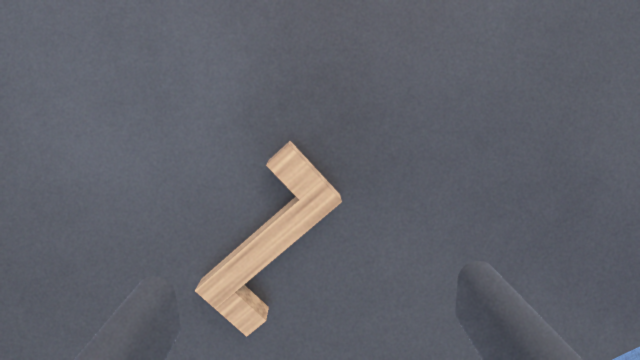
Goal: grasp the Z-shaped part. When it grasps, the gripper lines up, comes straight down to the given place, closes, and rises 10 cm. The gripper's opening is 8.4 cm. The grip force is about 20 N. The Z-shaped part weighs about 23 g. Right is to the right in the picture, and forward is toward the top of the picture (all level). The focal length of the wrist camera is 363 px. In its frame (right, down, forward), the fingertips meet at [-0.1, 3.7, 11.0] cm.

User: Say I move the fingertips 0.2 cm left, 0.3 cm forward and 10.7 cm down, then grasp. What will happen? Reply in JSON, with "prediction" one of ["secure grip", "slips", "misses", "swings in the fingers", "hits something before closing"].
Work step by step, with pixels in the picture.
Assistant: Open fingertips: [238, 192] and [382, 186]
Their height above the table: 0.7 cm
Way in: clear.
The fingers overlap it by 0.7 cm from their tips.
Width at the pads: 3.2 cm
Once gripped, the pads press on it about 25° from head-on.
Weight: about 23 g
Center of mass: [267, 242], 4.3 cm horizontally from the middle of where it's gripped
The pads can hold that.
Answer: {"prediction": "secure grip"}

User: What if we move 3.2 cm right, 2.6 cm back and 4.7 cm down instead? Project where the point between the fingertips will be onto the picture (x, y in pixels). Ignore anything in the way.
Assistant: [386, 290]

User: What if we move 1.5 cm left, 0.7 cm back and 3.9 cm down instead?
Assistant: [279, 260]

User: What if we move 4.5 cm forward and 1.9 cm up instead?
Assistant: [319, 170]
